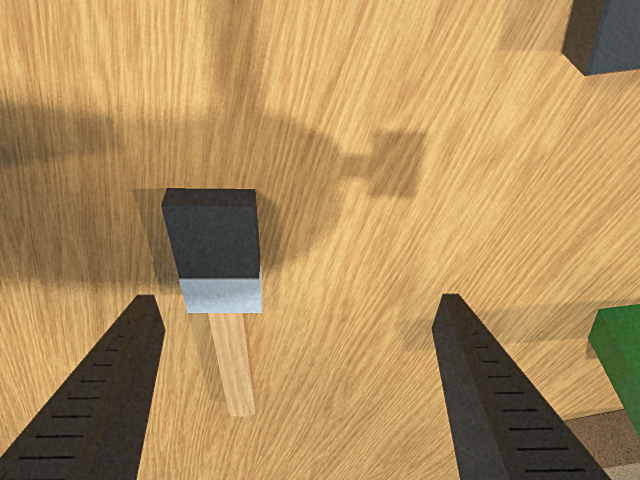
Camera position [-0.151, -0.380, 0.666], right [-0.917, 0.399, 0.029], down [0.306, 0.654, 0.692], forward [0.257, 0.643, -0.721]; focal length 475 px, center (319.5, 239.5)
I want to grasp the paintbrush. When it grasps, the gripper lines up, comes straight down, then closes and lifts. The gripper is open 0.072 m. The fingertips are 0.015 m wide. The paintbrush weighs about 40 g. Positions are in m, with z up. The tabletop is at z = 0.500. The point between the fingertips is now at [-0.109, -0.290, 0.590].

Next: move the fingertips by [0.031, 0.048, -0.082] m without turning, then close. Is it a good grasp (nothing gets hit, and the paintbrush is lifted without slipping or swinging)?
No

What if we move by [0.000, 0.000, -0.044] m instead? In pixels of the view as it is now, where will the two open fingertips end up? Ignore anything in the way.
[189, 203] and [409, 204]

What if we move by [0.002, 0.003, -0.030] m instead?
[182, 239] and [413, 240]

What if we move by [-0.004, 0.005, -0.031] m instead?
[202, 238] and [432, 238]

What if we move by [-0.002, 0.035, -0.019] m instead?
[242, 322] and [455, 321]
